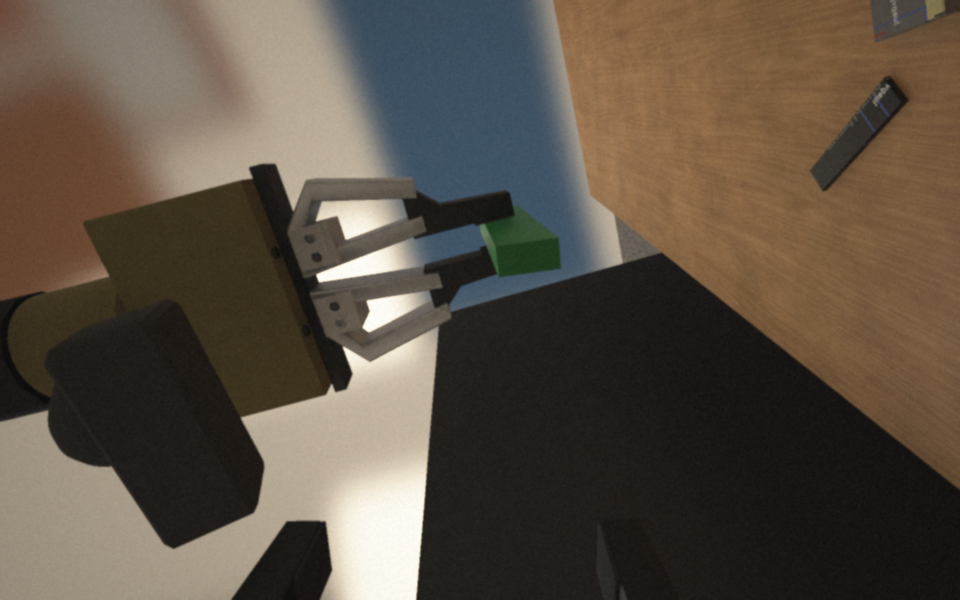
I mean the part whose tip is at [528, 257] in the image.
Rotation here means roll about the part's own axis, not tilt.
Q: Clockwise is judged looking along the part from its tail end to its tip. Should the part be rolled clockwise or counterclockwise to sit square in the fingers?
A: clockwise
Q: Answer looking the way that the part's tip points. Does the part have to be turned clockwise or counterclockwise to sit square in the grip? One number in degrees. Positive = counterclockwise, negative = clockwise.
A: -7
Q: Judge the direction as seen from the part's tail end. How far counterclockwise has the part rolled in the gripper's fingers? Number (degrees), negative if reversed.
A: +7
